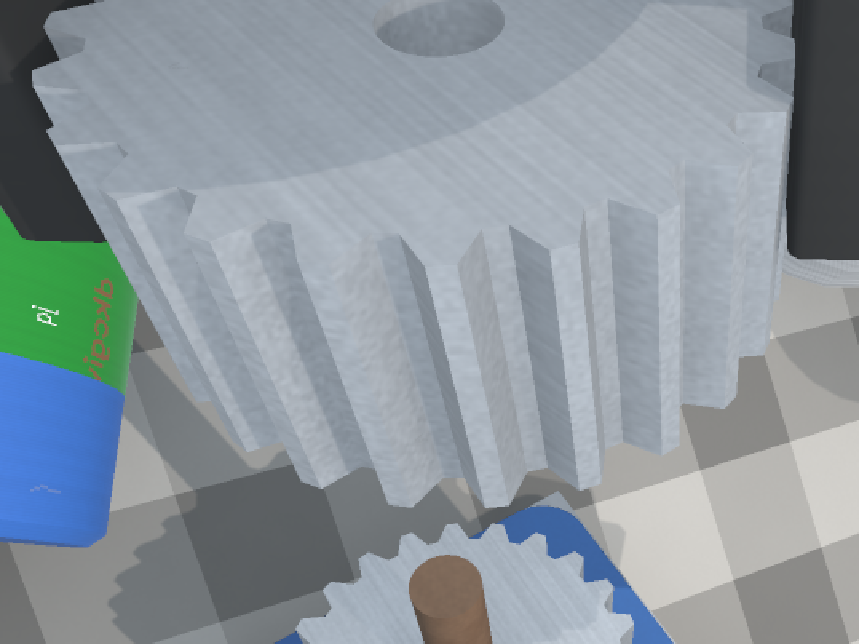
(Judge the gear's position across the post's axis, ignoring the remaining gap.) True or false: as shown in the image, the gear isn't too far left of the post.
True

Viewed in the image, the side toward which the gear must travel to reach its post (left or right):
Left

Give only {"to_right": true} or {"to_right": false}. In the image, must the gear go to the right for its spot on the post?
{"to_right": false}

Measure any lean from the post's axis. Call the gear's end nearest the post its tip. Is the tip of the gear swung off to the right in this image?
Yes.

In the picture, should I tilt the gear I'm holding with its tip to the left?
Yes

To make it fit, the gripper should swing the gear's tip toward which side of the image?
Left

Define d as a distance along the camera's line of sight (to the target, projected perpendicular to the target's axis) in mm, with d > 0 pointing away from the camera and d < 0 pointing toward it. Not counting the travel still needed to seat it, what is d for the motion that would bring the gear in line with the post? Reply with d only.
-5.7

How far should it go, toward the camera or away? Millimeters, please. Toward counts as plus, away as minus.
+5.7 mm

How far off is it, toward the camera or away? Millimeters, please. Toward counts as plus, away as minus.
-5.7 mm

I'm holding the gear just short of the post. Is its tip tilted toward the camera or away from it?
Toward the camera.

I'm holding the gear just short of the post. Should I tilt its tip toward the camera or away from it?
Away from the camera.

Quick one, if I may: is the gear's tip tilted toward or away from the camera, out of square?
Toward
